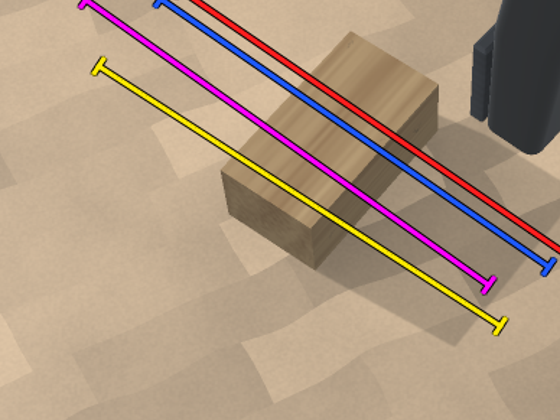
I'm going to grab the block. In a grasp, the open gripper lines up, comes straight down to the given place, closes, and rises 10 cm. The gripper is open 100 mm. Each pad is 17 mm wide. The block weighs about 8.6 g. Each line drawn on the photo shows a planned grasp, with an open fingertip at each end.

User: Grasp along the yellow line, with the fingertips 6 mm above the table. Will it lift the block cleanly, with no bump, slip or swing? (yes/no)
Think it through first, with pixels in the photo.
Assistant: Open fingertips: [98, 66] and [500, 326]
Way in: clear.
The fingers overlap it by 10 mm from their tips.
Width at the pads: 21 mm
Once gripped, the pads press on it head-on.
Weight: about 8.6 g
Center of mass: [333, 149], 11 mm horizontally from the middle of where it's gripped
The pads can hold that.
Answer: yes
